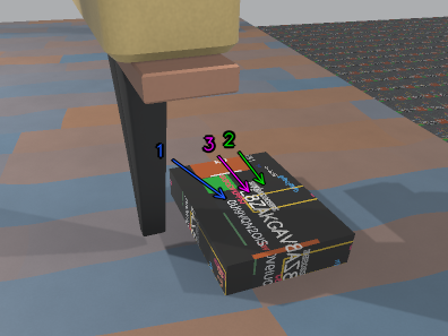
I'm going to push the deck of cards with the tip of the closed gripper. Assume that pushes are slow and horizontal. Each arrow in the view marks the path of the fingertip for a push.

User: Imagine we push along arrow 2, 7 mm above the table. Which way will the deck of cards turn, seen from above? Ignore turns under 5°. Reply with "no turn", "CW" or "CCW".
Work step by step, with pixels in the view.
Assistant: The push goes from (239, 152) to (263, 183).
In the view, it goes mostly down.
The center of mass is at (249, 211).
The push's line passes right of the center of mass.
Pushing down, right of the center of mass, turns it clockwise.
Answer: CW
